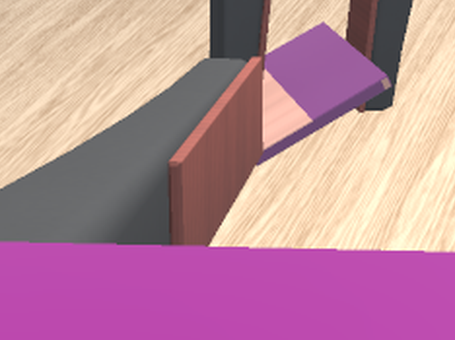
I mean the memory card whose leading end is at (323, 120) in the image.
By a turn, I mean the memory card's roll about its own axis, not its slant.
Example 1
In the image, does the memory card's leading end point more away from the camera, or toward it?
toward
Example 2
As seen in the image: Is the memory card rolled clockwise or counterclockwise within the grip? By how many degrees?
counterclockwise, 31.6 degrees
